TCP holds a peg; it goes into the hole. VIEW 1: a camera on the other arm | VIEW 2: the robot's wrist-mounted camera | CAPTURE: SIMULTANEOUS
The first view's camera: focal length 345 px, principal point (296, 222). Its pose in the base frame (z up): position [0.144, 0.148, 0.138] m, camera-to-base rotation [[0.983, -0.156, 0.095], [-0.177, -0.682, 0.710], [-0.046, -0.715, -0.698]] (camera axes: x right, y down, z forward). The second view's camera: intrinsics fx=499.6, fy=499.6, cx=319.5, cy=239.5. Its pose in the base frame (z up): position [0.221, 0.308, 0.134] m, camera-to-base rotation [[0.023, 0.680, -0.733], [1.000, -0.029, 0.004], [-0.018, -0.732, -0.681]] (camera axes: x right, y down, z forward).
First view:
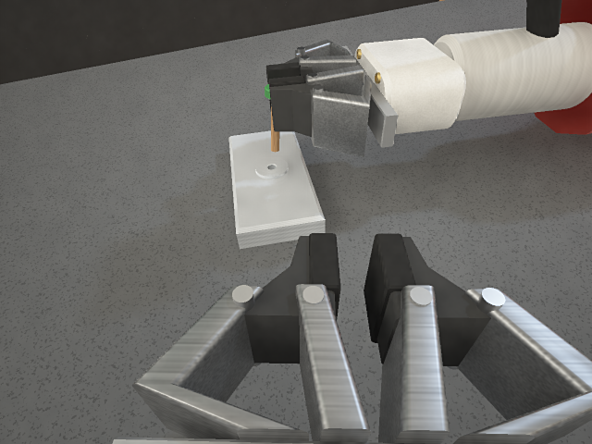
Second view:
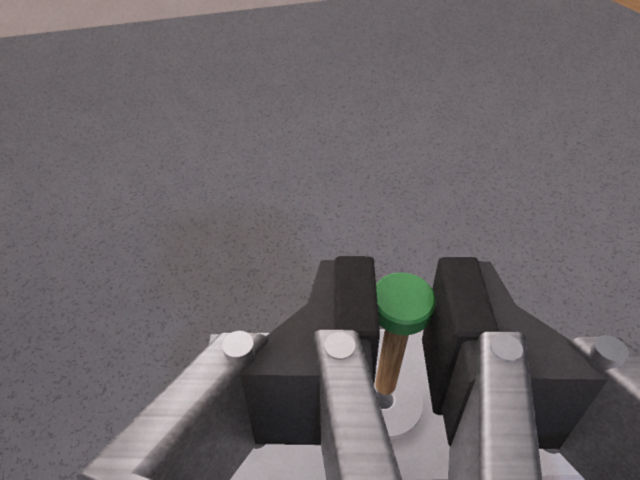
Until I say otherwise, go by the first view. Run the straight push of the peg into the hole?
No. Tilt the peg's tail end 6 degrees left, pivoting on its tip. Shift the peg 3 mm left and 1 mm away from the camera. Then slide it straight in.
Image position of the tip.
(275, 149)
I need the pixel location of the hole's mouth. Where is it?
(271, 166)
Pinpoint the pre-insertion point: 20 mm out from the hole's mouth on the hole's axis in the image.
(268, 137)
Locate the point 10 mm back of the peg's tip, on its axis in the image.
(275, 134)
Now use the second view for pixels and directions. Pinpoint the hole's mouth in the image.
(383, 398)
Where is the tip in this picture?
(385, 384)
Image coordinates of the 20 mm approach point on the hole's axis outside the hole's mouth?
(389, 354)
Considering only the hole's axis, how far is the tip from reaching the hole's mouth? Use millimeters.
12 mm
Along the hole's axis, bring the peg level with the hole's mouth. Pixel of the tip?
(382, 409)
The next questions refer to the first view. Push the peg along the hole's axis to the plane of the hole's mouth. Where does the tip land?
(276, 166)
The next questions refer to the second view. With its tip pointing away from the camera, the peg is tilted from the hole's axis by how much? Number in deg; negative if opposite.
5
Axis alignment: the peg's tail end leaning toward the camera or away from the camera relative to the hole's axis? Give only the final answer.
toward
